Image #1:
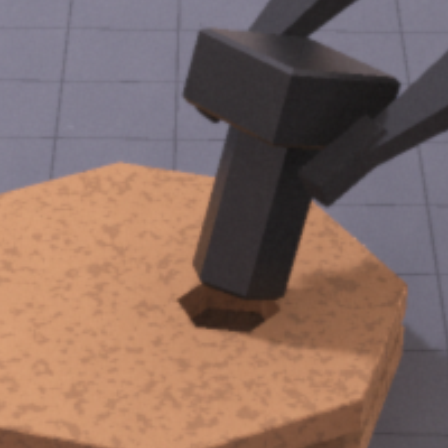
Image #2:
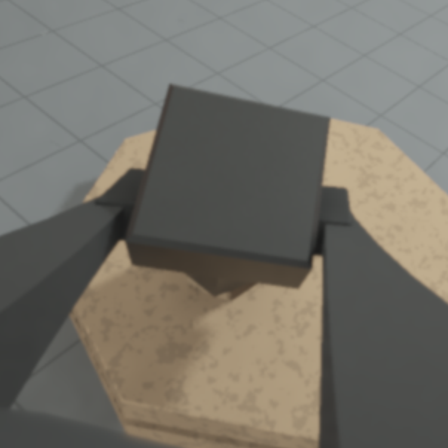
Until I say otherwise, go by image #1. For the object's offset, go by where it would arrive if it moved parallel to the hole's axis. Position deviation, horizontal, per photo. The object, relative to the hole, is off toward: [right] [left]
Right
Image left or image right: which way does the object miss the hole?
Image right
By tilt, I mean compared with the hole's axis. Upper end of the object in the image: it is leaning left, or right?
right
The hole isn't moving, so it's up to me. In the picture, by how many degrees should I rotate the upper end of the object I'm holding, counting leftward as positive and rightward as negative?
13°
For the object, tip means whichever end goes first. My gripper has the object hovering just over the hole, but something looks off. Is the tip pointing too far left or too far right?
Too far left.
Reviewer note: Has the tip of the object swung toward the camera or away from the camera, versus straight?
The tip has swung 17° toward the camera.
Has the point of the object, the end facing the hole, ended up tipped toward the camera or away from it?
Toward the camera
